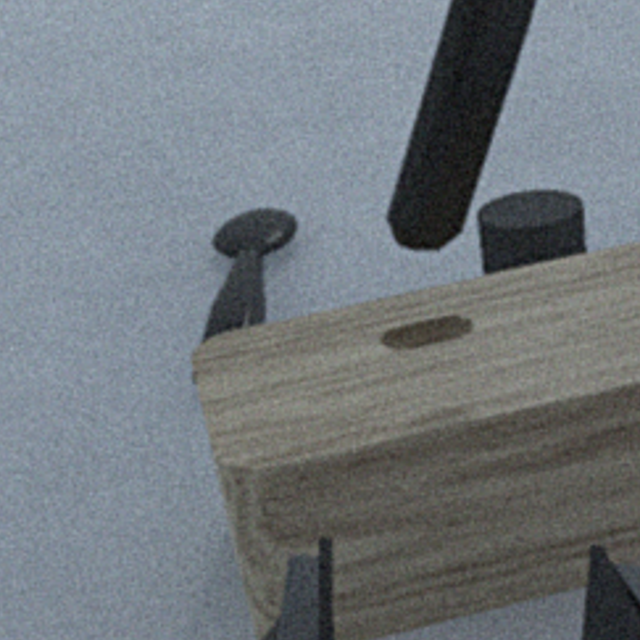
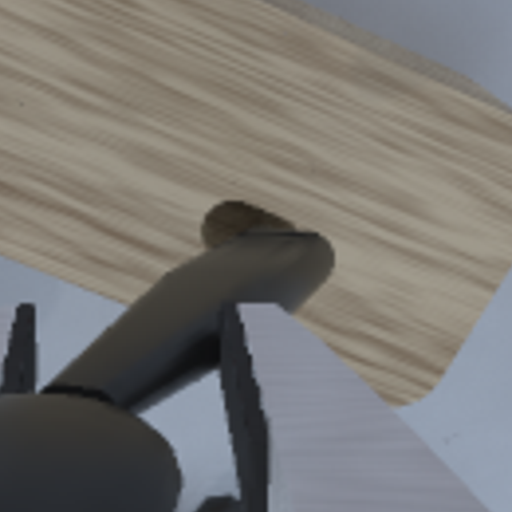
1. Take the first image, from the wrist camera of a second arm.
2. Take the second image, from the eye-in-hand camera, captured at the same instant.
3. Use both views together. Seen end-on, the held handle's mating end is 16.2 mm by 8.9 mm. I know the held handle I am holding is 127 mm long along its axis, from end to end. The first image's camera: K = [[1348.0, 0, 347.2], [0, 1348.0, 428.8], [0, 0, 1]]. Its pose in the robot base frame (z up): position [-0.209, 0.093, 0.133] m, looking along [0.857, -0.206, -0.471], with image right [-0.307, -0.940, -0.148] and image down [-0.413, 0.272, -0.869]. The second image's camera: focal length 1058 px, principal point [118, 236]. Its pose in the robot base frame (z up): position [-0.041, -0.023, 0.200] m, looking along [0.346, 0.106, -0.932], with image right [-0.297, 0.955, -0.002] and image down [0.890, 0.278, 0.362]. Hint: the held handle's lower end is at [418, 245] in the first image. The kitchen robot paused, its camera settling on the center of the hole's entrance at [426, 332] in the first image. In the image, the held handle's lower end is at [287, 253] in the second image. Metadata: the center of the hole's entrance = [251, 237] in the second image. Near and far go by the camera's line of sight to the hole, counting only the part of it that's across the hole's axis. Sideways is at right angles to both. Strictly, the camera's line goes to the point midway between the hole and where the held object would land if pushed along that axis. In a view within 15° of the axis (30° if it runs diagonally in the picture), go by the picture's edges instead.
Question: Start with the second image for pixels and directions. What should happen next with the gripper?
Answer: Swing the held handle's tail end 14.6° to the right and 19.3° further from the camera, pivoting on its leading end. Roll it 24.6° clockwise, as seen from its tail end. Shift the held handle 5 mm to the left and 4 mm further from the camera. Then slide it straight in.

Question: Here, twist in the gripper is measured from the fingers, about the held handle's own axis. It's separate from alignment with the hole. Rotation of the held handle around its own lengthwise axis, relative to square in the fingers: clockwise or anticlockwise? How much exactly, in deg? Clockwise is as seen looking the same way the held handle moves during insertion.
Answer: clockwise, 2.4°
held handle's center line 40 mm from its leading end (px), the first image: [486, 27]
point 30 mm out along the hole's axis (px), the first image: [407, 184]
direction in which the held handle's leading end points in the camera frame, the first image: [-0.27, 0.86, 0.43]
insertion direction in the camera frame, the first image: [0.15, 0.87, 0.47]
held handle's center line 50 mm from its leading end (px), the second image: [199, 318]
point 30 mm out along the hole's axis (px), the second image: [273, 309]
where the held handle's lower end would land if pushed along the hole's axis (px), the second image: [270, 209]
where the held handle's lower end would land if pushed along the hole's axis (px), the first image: [431, 345]
